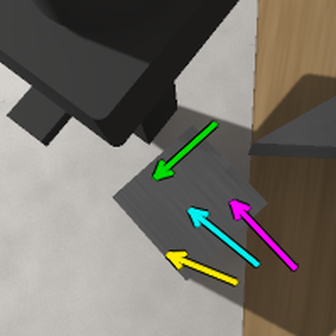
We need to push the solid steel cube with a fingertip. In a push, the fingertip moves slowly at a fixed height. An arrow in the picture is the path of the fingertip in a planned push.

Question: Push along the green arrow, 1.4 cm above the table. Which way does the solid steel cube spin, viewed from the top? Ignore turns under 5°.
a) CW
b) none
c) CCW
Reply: c
